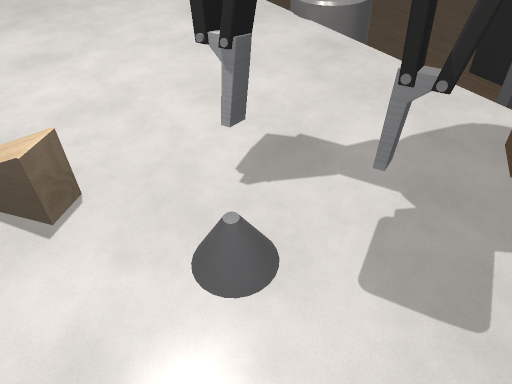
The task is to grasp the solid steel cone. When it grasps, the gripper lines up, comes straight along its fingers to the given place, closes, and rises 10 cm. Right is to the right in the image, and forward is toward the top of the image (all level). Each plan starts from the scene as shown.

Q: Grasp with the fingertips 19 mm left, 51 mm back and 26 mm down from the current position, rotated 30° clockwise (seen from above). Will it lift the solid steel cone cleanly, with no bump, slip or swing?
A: No

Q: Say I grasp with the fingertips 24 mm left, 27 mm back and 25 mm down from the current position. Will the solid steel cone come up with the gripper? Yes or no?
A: No

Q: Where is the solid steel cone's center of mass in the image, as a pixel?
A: (234, 248)

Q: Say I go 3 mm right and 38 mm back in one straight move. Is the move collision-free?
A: Yes.

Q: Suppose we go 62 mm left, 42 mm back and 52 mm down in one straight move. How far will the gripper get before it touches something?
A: About 59 mm

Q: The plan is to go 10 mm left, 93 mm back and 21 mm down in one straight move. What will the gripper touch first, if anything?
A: The solid steel cone
